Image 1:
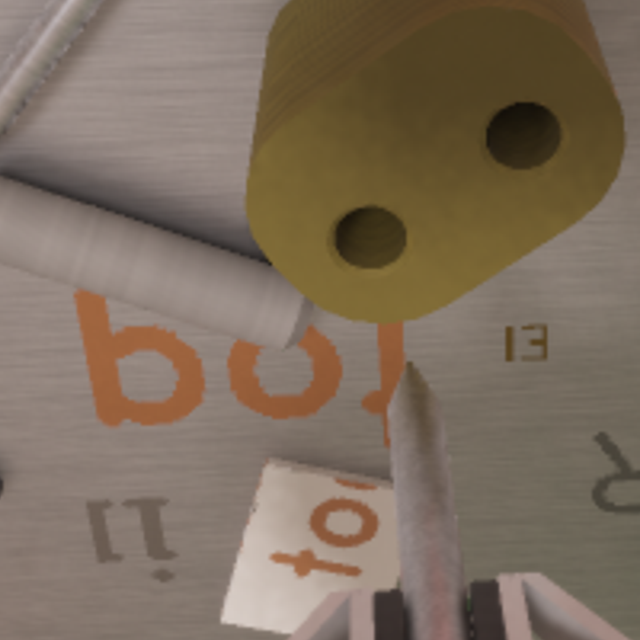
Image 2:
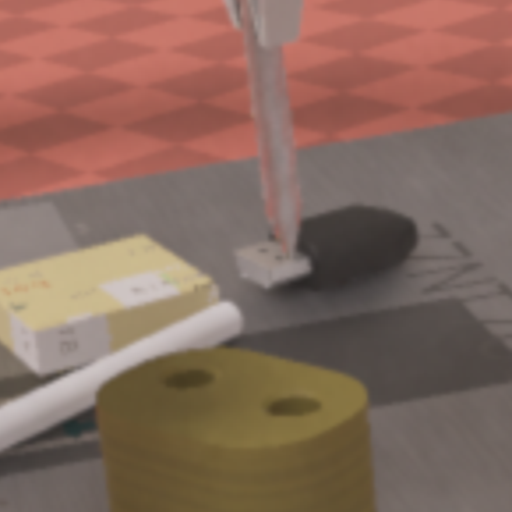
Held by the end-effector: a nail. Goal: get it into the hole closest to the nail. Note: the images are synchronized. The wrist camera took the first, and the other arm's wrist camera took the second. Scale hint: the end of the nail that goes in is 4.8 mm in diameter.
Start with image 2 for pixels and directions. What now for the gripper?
Shift the nail 0.13 cm to the left and 0.38 cm nearer to the camera. Then slide it straight in.

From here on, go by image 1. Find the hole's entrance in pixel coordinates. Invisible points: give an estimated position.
[370, 241]

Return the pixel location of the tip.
[409, 364]

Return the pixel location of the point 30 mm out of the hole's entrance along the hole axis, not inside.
[371, 424]

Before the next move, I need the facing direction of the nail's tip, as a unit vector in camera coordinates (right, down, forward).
[-0.07, -0.51, 0.86]

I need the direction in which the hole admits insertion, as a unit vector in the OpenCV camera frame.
[-0.03, -0.53, 0.85]

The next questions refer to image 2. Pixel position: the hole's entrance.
[293, 403]

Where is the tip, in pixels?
[290, 260]

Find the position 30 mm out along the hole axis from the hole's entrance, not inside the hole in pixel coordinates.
[273, 188]

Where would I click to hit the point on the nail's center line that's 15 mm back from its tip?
[276, 151]

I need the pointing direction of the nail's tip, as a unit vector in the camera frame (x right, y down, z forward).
[0.16, 0.93, 0.33]

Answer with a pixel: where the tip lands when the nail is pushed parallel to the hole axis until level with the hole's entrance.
[302, 391]

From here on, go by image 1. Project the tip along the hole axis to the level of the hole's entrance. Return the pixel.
[405, 258]
